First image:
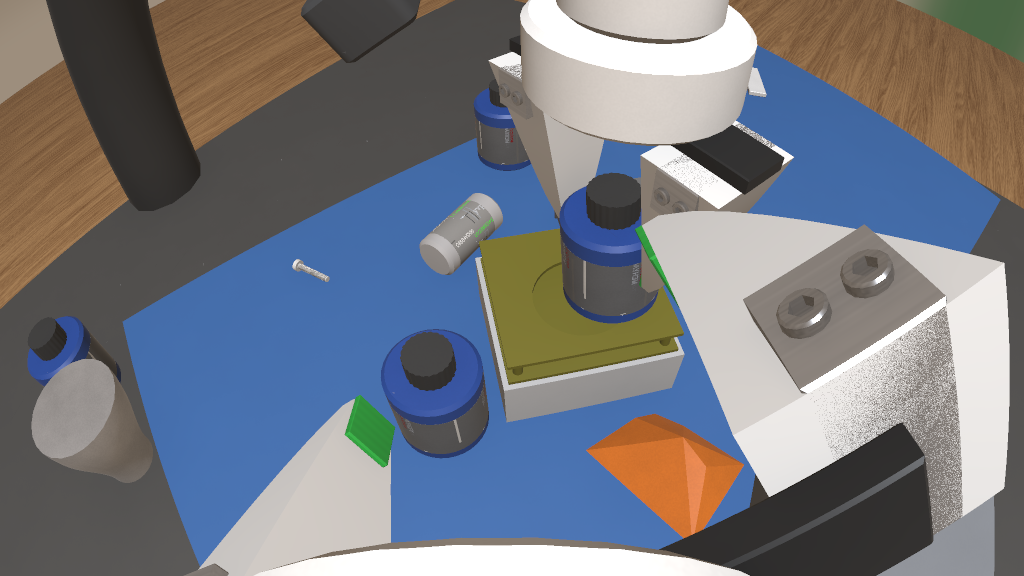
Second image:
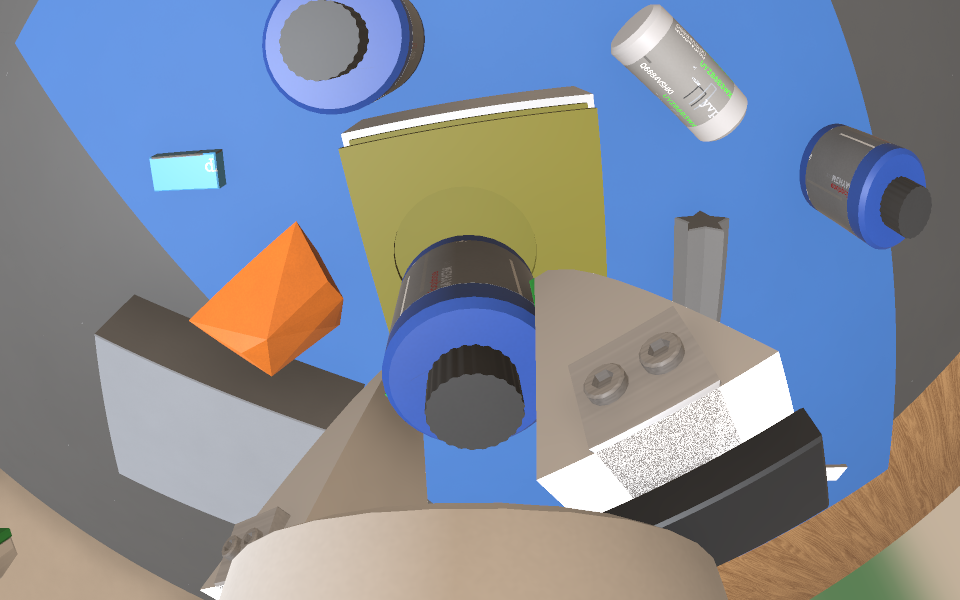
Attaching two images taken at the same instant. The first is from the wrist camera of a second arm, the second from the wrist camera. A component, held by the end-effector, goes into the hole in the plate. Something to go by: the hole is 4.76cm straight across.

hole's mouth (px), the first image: [581, 295]
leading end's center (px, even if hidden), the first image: [610, 288]
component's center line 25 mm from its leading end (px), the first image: [612, 251]
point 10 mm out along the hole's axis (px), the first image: [582, 281]
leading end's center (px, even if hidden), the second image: [468, 297]
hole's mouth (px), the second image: [465, 255]
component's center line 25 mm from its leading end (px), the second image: [470, 335]
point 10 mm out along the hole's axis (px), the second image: [464, 269]
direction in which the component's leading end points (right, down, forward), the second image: [-0.05, -0.44, 0.90]
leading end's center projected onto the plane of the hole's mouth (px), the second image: [468, 293]
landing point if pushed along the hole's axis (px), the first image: [610, 292]
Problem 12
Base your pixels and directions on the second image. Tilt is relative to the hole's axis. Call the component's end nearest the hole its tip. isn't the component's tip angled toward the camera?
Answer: no
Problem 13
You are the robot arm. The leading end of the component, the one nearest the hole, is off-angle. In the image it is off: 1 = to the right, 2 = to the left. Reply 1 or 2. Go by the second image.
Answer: 2
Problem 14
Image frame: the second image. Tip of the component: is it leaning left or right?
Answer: Left.
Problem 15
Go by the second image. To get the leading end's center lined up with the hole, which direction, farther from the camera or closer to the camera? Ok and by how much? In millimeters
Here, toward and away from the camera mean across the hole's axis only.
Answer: 14 mm closer
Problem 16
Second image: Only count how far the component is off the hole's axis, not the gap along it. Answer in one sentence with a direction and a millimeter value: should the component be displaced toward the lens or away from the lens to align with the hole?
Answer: It should be displaced 14 mm toward the lens.
